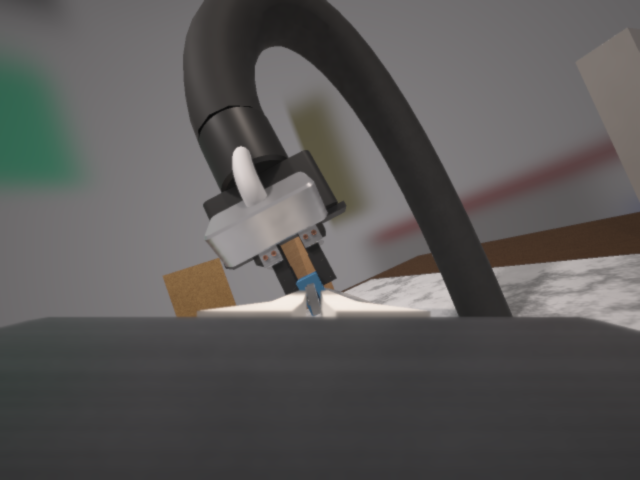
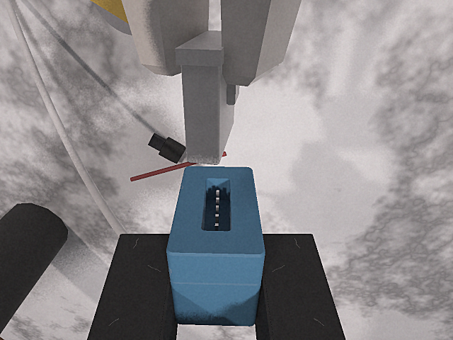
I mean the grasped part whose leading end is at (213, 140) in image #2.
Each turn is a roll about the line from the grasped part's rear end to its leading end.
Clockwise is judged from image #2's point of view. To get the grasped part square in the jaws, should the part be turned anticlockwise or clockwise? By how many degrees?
Clockwise, 17 degrees

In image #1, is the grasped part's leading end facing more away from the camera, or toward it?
Away
